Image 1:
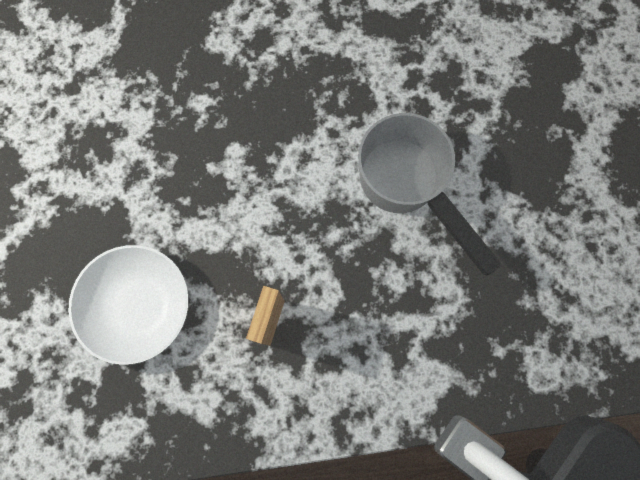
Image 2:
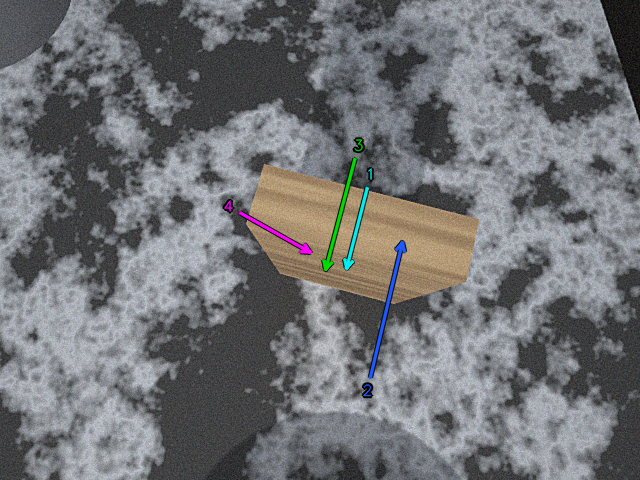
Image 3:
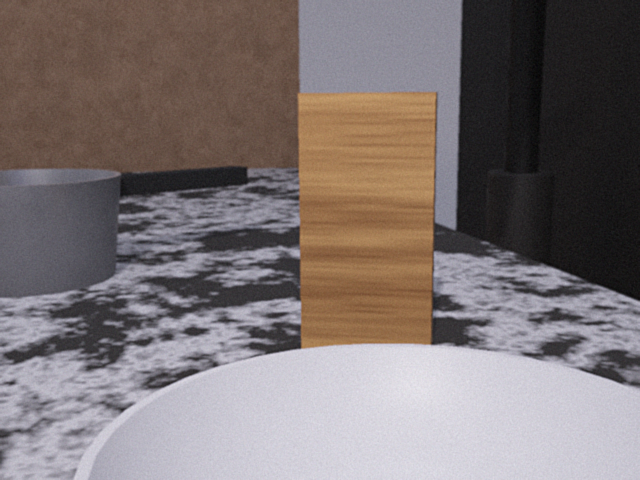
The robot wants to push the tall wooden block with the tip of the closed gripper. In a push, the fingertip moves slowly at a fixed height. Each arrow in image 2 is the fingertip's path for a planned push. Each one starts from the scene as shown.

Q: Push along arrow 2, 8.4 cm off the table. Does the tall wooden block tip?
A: Yes

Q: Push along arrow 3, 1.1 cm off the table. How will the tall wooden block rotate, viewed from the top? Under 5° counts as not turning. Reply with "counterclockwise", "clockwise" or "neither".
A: counterclockwise

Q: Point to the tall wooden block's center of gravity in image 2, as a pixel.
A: (348, 255)
